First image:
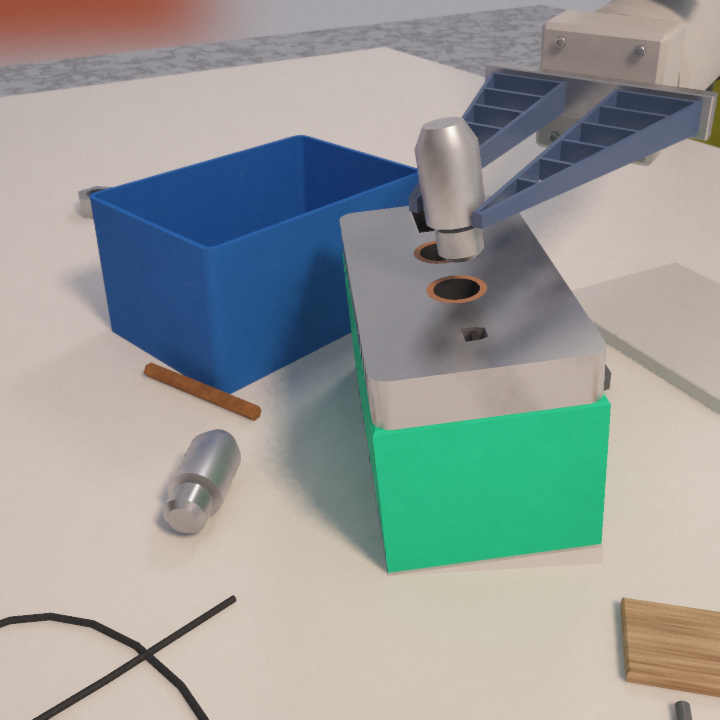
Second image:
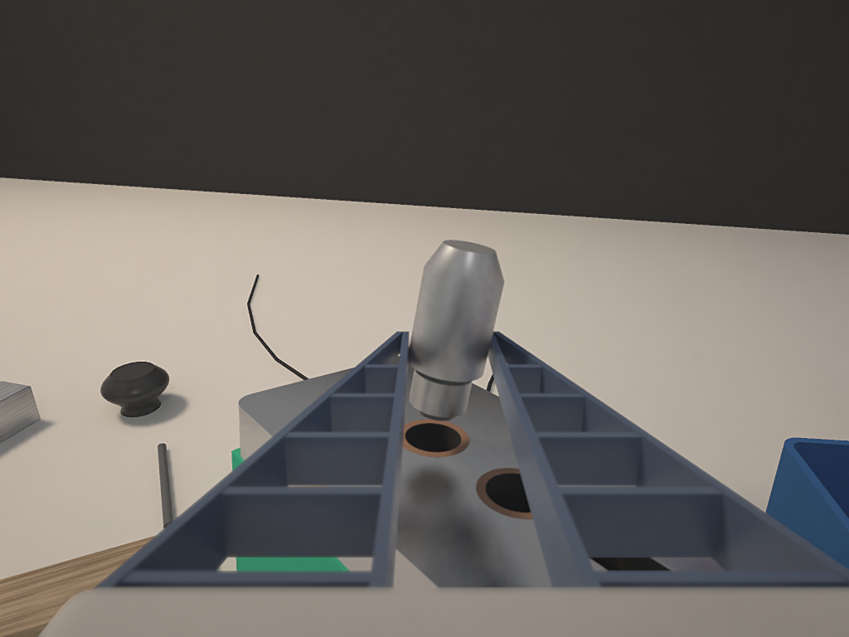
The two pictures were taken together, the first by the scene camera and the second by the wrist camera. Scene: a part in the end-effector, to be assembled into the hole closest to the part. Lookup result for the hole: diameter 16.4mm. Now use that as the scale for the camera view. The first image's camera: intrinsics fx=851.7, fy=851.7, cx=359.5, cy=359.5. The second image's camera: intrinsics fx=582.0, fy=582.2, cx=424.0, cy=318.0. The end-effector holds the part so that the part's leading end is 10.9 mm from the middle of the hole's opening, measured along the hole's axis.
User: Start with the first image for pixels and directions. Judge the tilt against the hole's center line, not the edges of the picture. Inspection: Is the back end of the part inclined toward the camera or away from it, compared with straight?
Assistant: The back end is inclined 3° away from the camera.

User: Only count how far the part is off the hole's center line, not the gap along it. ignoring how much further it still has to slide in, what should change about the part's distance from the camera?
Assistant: make it closer

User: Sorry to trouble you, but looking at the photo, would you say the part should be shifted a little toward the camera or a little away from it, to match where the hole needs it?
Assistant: toward

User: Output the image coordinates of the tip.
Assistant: (461, 255)

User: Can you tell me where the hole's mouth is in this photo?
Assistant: (456, 288)

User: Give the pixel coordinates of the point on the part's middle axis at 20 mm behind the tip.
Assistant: (454, 201)

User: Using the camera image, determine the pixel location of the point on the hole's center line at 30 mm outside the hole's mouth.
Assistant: (453, 208)

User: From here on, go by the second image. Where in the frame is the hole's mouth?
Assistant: (433, 437)

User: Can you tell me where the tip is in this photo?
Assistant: (436, 410)

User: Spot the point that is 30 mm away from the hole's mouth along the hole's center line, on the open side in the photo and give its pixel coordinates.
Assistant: (441, 340)

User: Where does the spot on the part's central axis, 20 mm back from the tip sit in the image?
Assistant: (449, 343)

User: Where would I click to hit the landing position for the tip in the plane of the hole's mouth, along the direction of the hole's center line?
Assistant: (433, 445)

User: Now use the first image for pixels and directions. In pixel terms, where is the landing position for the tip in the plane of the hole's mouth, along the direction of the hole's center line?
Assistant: (463, 283)

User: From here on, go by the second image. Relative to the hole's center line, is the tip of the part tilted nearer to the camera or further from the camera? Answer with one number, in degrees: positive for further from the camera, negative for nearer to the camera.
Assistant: -1
